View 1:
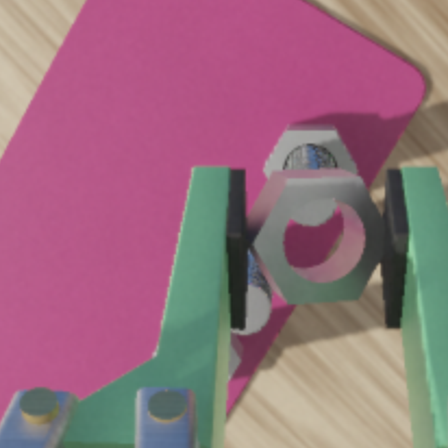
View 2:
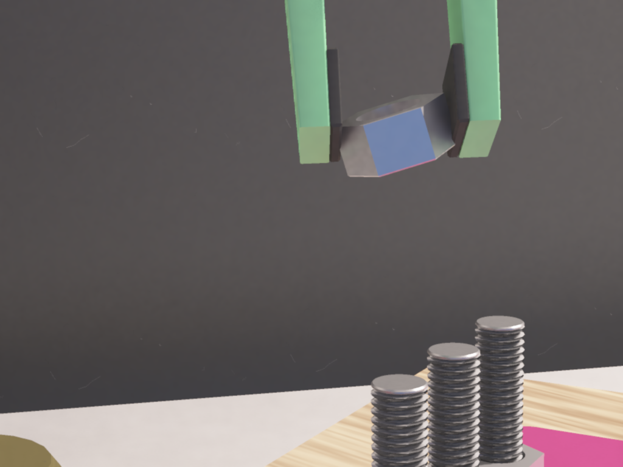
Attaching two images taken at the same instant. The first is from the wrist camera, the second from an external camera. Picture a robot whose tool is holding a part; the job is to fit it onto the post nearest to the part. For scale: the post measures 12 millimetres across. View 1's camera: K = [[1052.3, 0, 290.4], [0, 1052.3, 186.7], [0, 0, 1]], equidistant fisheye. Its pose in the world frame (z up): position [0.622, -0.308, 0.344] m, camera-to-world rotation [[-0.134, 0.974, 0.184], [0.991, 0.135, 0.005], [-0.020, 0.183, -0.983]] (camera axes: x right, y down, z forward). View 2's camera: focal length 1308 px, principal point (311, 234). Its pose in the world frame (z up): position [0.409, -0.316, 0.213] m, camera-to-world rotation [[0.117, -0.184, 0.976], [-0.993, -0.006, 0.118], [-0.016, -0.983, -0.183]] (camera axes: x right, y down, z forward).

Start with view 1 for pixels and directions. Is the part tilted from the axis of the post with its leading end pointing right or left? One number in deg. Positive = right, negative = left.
-16
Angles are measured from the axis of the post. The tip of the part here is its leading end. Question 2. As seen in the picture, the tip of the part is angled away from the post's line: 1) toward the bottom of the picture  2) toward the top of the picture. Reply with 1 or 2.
1
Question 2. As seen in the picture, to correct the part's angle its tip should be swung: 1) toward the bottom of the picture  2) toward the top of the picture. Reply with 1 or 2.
2
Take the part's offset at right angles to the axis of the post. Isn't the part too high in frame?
Yes
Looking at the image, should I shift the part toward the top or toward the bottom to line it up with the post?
Shift it toward the bottom of the image.
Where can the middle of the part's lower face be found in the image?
(305, 228)
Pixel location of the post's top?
(310, 198)
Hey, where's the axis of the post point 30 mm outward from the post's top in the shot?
(309, 231)
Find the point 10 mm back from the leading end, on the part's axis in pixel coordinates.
(324, 240)
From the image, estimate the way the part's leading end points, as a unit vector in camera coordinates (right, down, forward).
[-0.26, -0.14, 0.95]
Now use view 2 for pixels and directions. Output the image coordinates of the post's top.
(399, 382)
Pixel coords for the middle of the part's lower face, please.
(403, 160)
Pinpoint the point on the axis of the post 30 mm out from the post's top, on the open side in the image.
(398, 236)
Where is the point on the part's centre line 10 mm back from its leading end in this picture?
(388, 110)
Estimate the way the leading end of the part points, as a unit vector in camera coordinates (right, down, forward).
[0.30, 0.93, 0.22]
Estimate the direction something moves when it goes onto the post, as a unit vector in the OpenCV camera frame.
[0.02, 0.98, 0.18]
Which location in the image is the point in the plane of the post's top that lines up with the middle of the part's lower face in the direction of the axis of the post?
(404, 387)
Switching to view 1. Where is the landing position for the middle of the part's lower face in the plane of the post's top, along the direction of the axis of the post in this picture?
(307, 178)
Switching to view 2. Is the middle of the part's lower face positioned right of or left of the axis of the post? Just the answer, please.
Right
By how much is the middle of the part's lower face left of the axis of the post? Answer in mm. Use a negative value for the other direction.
-1
